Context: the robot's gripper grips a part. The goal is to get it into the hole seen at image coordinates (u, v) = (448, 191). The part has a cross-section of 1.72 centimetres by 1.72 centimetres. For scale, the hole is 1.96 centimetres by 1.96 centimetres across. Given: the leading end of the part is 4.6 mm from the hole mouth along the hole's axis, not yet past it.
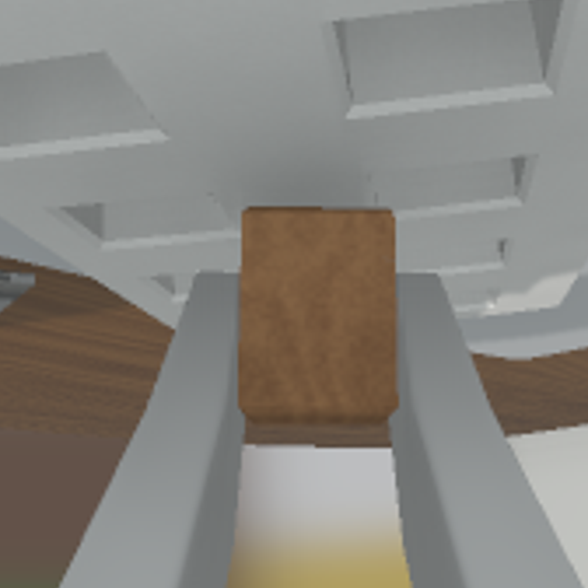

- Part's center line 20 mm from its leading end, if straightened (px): (331, 390)
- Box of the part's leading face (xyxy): [249, 206, 386, 242]
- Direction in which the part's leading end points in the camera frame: [0.00, -0.92, 0.39]
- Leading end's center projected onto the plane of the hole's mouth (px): (314, 189)
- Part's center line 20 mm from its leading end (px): (317, 390)
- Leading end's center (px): (317, 226)
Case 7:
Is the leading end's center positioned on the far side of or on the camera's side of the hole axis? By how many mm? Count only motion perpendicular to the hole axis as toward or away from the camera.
Camera's side, 6.7 mm
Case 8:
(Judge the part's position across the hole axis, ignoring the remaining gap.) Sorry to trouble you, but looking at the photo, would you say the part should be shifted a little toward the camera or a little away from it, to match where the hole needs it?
away
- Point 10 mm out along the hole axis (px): (458, 266)
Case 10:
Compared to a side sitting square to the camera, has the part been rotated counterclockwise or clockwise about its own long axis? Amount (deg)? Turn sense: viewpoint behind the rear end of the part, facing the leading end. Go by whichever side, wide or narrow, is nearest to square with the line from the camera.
0°
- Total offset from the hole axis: 18.0 mm
